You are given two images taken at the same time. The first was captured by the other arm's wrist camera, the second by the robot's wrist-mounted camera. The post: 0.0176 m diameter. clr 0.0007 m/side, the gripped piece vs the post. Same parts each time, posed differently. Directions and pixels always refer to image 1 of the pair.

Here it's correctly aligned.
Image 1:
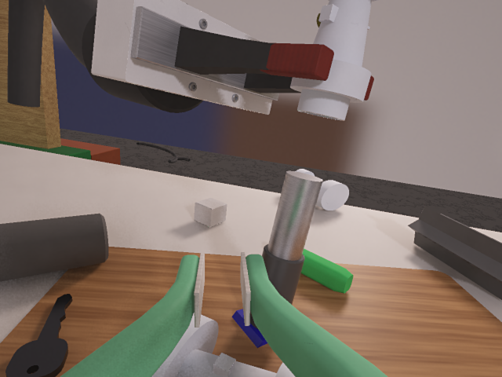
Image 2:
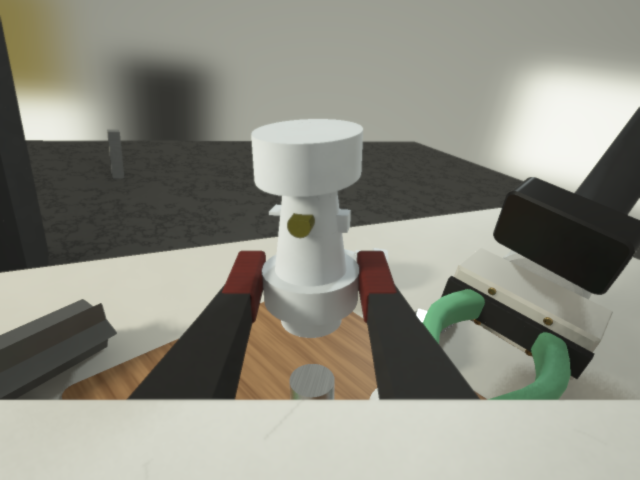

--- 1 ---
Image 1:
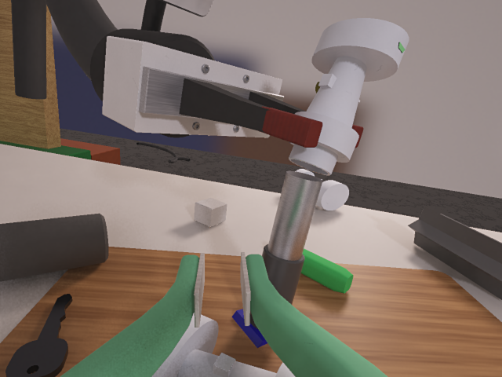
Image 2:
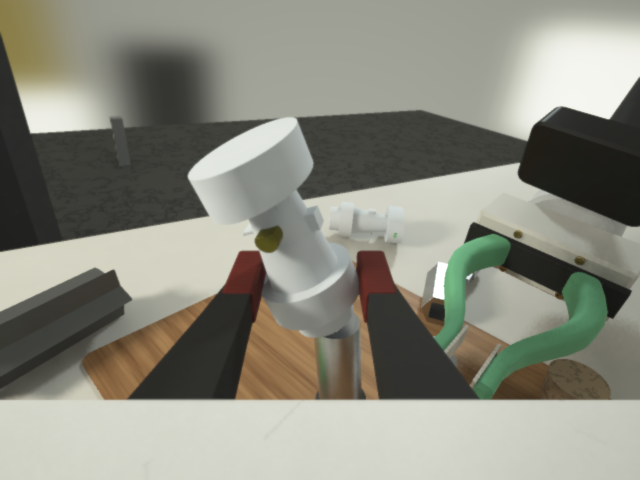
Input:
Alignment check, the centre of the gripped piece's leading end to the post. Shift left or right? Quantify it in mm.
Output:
Left, 1.1 mm

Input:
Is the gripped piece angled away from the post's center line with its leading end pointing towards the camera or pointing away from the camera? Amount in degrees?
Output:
Towards, 15°
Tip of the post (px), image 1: (304, 176)
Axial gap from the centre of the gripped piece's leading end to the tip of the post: 4.2 mm

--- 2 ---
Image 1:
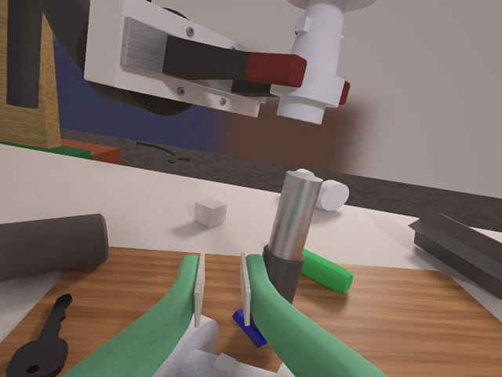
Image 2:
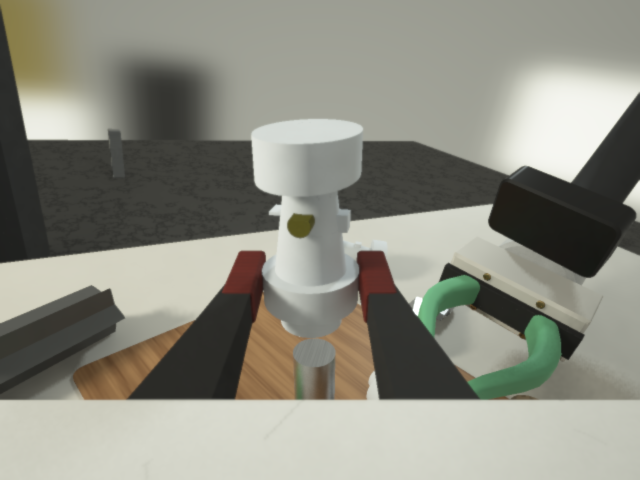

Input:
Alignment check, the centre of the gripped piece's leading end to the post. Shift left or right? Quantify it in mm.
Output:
Right, 9.4 mm

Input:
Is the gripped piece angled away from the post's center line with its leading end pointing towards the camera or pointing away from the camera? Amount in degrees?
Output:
0°
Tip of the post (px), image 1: (304, 176)
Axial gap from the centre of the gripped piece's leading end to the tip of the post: 24.9 mm
